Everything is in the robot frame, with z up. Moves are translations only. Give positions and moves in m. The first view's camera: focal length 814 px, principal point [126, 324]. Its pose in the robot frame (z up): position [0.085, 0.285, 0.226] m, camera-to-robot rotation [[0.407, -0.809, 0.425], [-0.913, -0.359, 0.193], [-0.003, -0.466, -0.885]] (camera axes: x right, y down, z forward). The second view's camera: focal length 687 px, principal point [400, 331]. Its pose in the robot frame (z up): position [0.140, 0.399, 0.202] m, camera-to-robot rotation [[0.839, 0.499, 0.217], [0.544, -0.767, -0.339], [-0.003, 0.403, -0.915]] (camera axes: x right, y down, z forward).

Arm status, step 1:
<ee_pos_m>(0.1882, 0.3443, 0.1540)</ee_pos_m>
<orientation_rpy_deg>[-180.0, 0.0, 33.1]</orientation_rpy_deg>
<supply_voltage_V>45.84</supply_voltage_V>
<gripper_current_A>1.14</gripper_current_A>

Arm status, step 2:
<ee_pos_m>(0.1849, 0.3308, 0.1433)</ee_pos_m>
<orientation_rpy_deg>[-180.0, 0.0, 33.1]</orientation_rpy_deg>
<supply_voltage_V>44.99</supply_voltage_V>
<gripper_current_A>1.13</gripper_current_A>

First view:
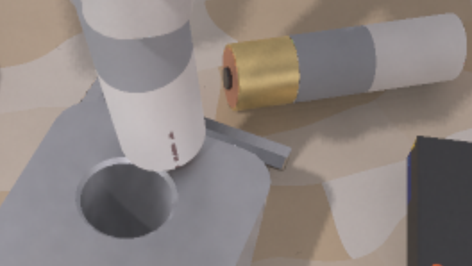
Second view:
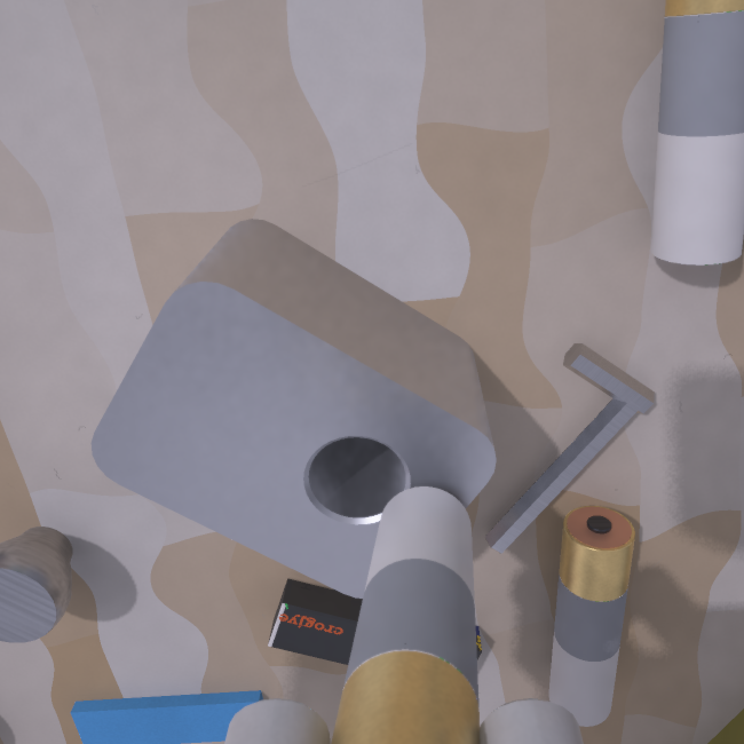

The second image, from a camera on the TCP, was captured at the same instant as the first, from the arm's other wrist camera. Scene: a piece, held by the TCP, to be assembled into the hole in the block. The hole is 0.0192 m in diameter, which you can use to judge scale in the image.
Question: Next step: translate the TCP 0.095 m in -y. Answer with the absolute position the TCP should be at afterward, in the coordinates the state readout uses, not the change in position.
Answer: (0.1849, 0.2358, 0.1433)
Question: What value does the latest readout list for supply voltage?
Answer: 44.99 V
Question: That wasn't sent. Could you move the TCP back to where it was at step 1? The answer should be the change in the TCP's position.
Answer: (0.0033, 0.0135, 0.0107)
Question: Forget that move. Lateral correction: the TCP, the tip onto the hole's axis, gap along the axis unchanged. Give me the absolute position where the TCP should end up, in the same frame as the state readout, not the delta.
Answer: (0.1683, 0.3317, 0.1433)
